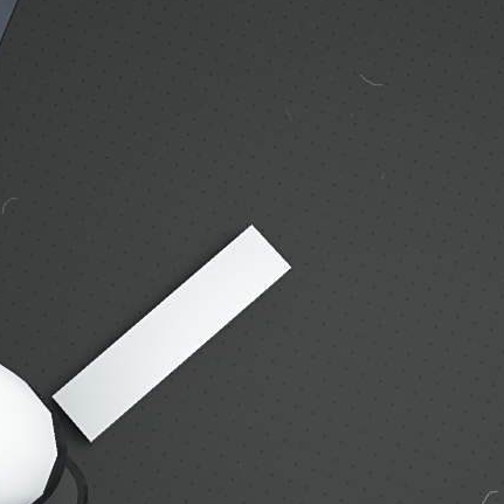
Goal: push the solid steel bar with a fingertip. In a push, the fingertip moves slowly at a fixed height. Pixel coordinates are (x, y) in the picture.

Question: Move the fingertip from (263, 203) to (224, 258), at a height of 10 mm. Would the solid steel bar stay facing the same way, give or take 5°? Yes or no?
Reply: Yes

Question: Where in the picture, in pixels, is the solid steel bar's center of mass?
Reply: (172, 334)

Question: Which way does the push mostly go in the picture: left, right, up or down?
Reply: down
